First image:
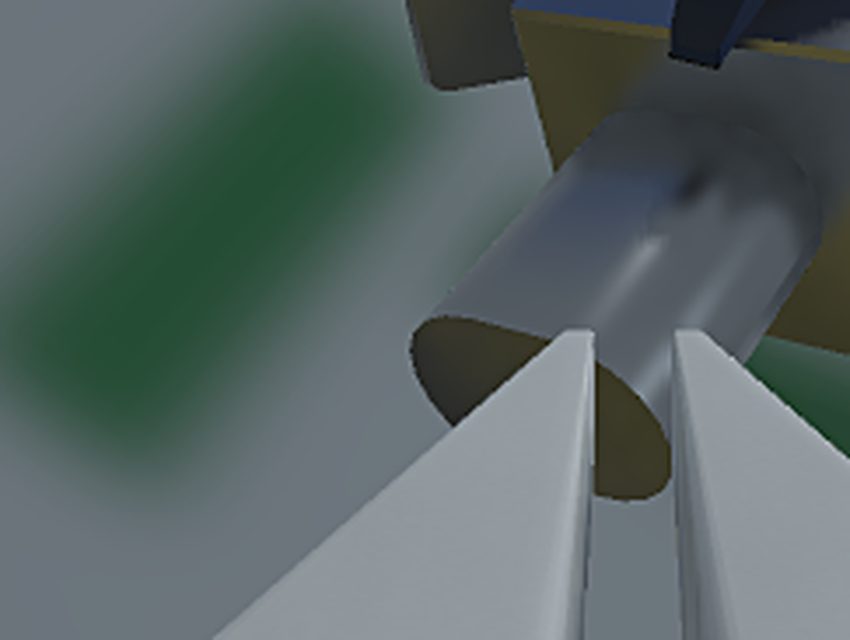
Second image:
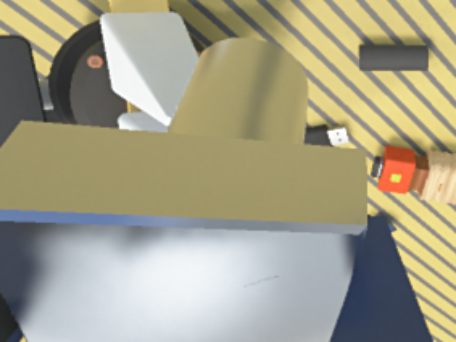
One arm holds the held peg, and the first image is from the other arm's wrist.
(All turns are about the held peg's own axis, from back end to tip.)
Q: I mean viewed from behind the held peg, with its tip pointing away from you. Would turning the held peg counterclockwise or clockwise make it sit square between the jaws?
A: counterclockwise
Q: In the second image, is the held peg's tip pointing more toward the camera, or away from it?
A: away
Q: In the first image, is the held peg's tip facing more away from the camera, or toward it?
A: toward
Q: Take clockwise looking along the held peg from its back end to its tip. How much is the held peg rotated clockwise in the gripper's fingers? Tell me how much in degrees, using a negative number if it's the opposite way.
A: 14
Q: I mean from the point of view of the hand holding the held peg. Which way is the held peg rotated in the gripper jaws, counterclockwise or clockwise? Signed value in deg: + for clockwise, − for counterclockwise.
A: 14
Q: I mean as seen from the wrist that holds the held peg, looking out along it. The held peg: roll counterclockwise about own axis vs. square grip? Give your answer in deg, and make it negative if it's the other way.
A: -14
